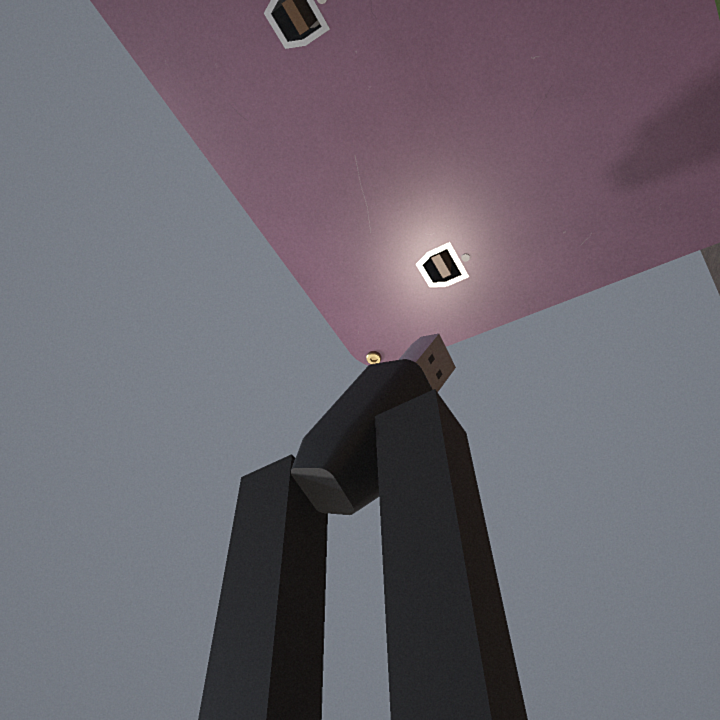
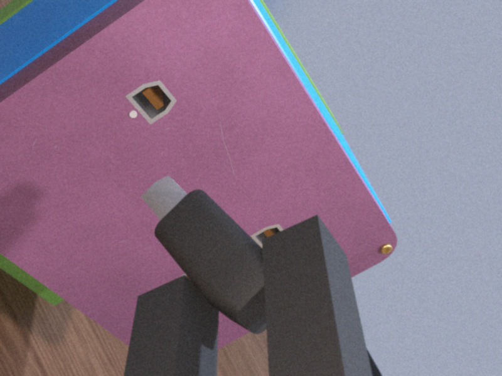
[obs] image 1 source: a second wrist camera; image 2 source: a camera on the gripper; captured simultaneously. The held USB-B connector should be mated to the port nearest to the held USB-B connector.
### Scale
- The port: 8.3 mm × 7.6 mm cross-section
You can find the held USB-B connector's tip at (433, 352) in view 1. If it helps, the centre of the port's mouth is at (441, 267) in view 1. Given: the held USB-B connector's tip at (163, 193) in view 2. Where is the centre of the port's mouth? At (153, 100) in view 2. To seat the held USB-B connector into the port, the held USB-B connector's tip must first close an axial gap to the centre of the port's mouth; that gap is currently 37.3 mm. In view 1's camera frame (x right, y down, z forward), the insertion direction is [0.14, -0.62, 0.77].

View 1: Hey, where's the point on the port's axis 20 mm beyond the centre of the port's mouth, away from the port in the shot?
(437, 313)
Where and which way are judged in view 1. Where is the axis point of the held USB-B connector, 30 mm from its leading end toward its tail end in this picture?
(353, 452)
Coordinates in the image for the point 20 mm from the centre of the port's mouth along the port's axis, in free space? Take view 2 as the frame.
(156, 141)
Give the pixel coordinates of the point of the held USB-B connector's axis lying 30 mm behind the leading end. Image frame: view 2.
(237, 274)
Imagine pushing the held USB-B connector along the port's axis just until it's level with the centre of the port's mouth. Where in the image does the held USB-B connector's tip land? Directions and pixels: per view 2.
(156, 108)
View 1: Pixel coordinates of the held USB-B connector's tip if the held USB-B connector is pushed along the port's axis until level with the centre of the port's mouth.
(439, 258)
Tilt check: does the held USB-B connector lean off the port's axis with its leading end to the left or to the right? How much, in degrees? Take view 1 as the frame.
right, 24°
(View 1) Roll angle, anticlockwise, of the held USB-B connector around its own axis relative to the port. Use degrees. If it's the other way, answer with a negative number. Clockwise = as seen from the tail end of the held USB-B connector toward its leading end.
0
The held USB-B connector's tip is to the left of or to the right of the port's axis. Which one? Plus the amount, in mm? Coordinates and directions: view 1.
0 mm
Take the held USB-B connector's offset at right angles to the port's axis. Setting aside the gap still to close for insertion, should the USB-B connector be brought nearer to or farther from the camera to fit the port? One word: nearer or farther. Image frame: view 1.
farther
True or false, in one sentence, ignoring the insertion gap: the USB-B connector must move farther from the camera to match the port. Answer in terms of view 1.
True, it must move farther from the camera.
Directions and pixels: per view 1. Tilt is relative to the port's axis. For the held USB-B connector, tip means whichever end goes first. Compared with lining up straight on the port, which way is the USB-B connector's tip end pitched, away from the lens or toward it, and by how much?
Toward the lens, 2°
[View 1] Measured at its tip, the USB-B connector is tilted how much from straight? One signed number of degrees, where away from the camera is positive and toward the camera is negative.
-2°
